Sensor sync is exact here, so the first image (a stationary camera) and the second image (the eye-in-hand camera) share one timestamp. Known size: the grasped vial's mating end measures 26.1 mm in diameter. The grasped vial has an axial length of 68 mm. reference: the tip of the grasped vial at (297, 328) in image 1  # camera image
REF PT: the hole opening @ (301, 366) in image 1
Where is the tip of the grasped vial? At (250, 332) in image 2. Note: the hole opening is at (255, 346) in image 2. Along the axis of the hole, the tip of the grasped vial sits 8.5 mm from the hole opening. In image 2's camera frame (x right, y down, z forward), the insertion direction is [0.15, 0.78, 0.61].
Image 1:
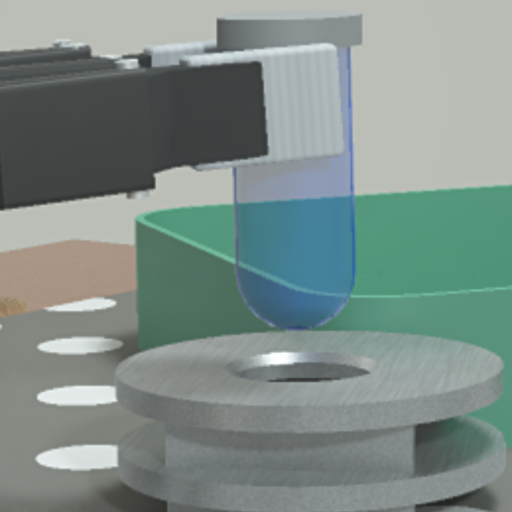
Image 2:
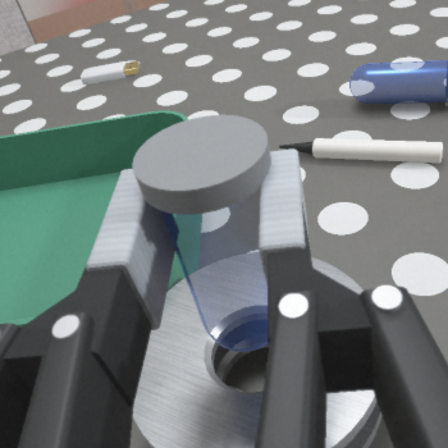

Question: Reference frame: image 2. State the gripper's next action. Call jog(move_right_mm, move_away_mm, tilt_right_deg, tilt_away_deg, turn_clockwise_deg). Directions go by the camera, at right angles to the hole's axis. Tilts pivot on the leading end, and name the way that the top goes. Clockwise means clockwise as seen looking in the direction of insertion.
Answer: jog(0.2, 0.8, 0, 0, 0)
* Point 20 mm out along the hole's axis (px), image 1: (299, 275)
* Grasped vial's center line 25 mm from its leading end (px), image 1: (294, 214)
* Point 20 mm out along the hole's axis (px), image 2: (244, 306)
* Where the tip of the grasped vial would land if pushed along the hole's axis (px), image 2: (255, 348)
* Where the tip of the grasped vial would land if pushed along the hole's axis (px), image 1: (298, 367)
